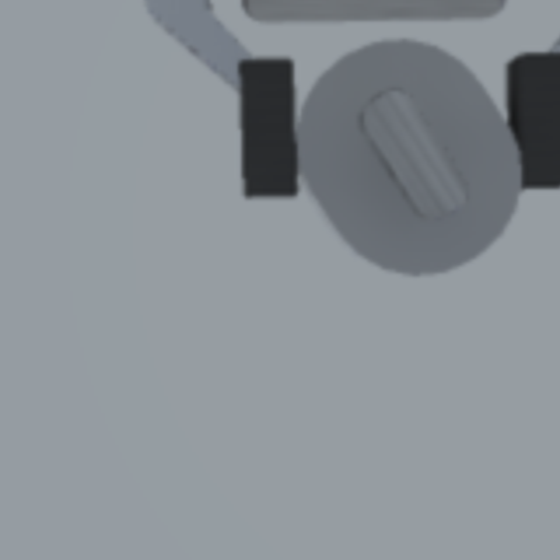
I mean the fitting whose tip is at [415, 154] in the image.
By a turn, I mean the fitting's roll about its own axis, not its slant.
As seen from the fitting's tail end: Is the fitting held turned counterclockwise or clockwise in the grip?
clockwise
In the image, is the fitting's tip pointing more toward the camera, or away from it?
toward
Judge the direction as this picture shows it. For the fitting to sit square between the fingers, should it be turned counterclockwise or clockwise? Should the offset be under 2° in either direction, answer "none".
clockwise
